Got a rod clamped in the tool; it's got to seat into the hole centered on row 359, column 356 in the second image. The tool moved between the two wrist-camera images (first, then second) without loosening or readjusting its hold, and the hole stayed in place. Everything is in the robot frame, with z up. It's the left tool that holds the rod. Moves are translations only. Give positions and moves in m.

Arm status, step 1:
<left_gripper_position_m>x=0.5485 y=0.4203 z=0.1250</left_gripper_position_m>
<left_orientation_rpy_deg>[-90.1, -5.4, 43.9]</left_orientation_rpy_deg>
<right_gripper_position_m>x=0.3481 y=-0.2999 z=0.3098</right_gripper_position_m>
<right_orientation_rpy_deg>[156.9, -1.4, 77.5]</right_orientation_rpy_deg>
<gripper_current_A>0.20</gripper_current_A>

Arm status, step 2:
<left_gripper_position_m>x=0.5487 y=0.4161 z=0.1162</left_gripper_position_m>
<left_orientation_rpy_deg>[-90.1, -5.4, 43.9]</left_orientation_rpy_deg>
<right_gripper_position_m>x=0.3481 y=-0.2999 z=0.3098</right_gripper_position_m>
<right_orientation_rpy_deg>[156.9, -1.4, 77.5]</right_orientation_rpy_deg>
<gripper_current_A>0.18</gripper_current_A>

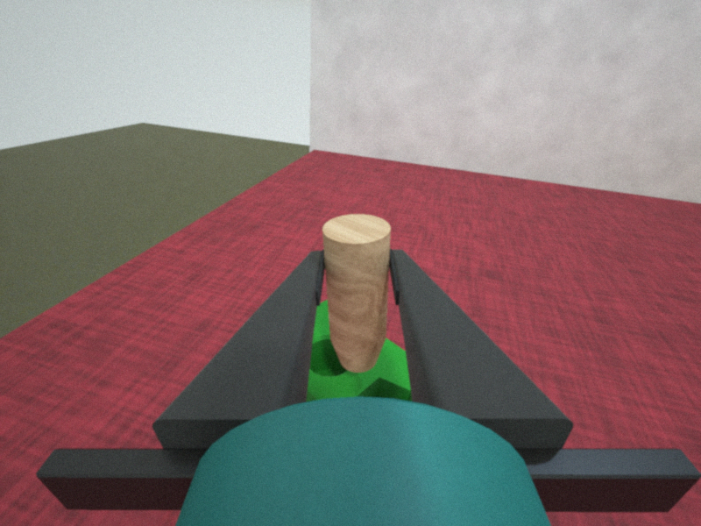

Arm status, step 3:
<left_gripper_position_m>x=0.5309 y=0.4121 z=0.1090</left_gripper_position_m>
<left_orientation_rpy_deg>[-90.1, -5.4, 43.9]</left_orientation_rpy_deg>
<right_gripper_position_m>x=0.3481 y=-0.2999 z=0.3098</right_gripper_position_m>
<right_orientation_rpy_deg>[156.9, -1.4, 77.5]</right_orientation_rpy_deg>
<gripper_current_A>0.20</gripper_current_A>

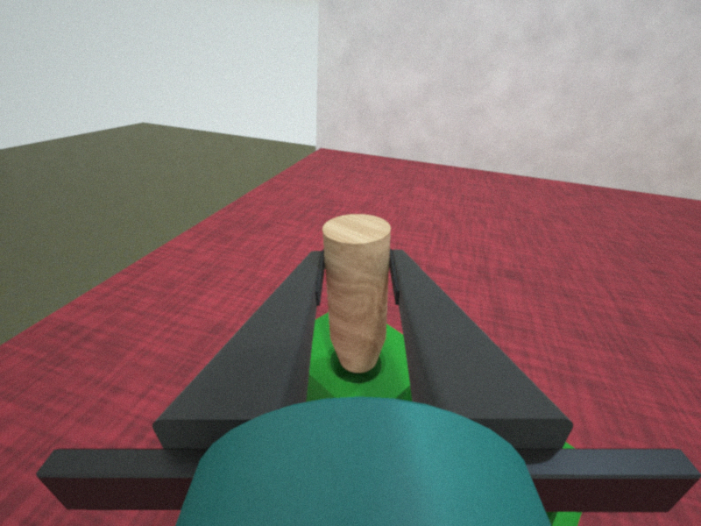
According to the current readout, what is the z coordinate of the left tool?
0.1090
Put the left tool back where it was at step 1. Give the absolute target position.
x=0.5485 y=0.4203 z=0.1250
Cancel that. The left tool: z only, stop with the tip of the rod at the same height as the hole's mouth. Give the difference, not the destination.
x=0.0000 y=0.0000 z=-0.0082
